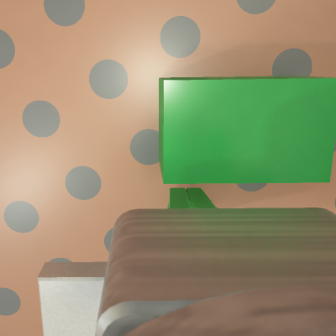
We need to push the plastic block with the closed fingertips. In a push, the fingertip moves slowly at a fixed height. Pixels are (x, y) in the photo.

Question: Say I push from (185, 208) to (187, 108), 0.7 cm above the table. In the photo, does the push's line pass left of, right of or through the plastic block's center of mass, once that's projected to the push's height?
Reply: Left of it

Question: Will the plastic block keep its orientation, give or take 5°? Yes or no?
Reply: No
